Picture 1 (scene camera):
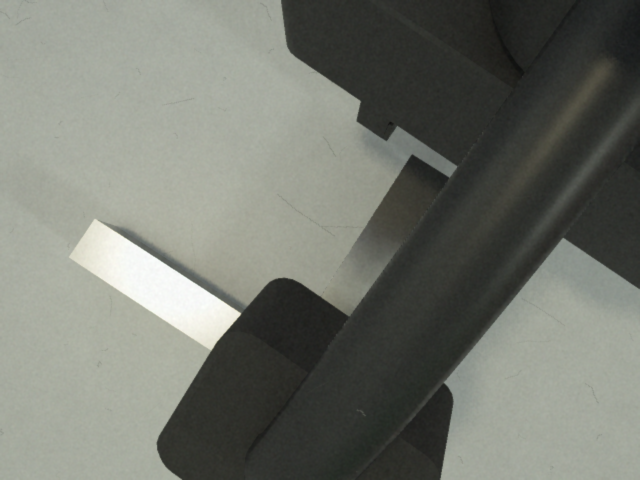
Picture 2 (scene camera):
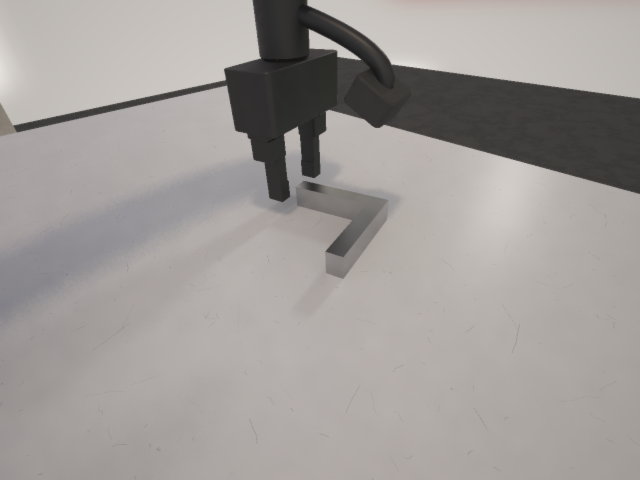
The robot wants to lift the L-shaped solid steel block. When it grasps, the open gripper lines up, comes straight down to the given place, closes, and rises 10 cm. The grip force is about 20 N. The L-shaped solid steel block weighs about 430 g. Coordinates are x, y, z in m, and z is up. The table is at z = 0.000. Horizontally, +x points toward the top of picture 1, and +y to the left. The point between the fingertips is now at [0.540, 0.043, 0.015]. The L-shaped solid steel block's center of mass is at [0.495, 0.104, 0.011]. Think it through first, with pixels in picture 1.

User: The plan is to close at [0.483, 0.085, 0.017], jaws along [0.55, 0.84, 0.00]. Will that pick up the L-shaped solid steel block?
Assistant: Open fingertips: [277, 291] and [387, 363]
Their height above the table: 0.017 m
Way in: clear.
The fingers overlap it by 0.004 m from their tips.
Width at the pads: 0.014 m
Once gripped, the pads press on it head-on.
Weight: about 430 g
Center of mass: [278, 289], 0.022 m horizontally from the middle of where it's gripped
The pads can hold that.
Answer: Yes
